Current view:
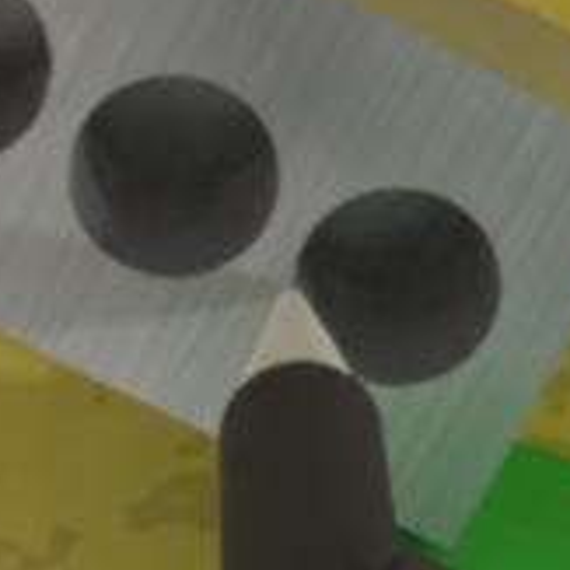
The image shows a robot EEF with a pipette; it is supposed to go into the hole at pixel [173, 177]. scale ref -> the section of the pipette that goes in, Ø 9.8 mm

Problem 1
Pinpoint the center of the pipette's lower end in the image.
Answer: (290, 301)

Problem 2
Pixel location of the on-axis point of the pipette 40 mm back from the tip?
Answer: (309, 546)

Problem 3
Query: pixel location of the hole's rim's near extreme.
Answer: (176, 74)

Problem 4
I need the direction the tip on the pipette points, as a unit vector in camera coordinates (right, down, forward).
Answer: [-0.05, -0.34, 0.94]

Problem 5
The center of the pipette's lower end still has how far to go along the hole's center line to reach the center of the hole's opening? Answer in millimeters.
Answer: 2.1 mm

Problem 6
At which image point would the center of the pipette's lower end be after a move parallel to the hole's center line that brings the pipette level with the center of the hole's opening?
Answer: (290, 291)

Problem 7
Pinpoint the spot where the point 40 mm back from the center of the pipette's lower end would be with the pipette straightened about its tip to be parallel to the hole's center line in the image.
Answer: (296, 515)

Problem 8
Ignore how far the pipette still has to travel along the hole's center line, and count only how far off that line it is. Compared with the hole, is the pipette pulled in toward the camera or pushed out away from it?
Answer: Pushed out

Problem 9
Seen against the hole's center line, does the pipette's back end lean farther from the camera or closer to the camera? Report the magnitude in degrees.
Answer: farther, 3.0°
